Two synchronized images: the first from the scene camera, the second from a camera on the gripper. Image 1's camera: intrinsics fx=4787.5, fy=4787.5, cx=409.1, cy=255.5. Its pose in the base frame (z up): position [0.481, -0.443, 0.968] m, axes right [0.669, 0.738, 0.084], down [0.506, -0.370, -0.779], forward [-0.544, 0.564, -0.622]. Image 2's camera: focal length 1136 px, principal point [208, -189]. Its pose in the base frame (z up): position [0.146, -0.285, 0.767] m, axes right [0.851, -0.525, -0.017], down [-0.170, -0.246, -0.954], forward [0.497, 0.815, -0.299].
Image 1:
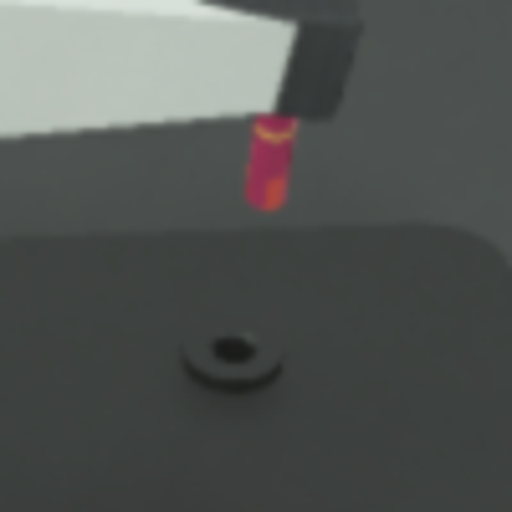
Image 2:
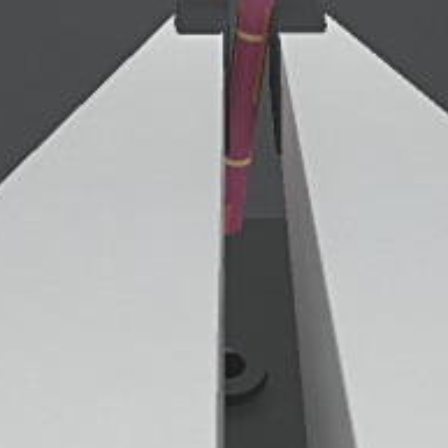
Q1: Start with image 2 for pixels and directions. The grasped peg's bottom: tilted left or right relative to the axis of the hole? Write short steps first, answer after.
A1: Bottom at [224, 226]
20 mm back along its center line: [244, 86]
If it were straight, that would be at [222, 85]
The difference has a component of 21.9 px right
At about 8.34 px/mm, that's 21.9 / 8.34 = 2.6 mm
Its top leans asin(2.6 / 20) = 7° that way, so its bottom points left
Answer: left
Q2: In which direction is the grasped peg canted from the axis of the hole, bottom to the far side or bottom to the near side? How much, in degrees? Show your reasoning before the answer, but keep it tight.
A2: Bottom at [224, 226]
20 mm back along its center line: [244, 86]
If it were straight, that would be at [222, 85]
The difference has a component of 0.8 px to the far side
At about 4.41 px/mm, that's 0.8 / 4.41 = 0.2 mm
Its top leans asin(0.2 / 20) = 1° that way, so its bottom points to the near side
Answer: 1° to the near side
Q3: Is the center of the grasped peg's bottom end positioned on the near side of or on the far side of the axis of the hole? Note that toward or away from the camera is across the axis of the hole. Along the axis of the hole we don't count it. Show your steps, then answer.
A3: Image 2: bottom at [224, 226], hole at [227, 363]
Image 1: bottom at [265, 198], hole at [233, 347]
Let g be the gap along the axis, d the offset away from image 2's camera, and s the offset to the right in image 2
s ≈ -0.1 mm
In image 2 it looks 15.4 mm out along the axis: 0.73 g + 0.69 d = 15.4
In image 1 it looks 2.0 mm across the axis (right is positive): 0.98 d + 0.2 s = 2.0
Solving: g = 19.1 mm, d = 2.1 mm
Answer: far side
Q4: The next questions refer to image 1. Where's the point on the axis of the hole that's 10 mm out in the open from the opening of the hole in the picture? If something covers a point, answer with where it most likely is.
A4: [239, 271]
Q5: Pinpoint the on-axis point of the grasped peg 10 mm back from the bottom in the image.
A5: [275, 126]
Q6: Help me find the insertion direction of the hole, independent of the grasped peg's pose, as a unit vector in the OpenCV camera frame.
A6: [-0.08, 0.78, 0.62]
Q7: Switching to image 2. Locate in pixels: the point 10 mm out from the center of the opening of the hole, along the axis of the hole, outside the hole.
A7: [226, 299]
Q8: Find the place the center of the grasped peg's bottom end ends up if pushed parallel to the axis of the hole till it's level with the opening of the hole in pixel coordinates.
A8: [226, 351]
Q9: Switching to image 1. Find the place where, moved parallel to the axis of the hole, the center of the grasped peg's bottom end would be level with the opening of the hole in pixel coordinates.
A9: [253, 346]
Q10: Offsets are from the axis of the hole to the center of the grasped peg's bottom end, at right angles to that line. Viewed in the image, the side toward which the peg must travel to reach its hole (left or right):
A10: Left
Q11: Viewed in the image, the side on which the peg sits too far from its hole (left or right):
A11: Right
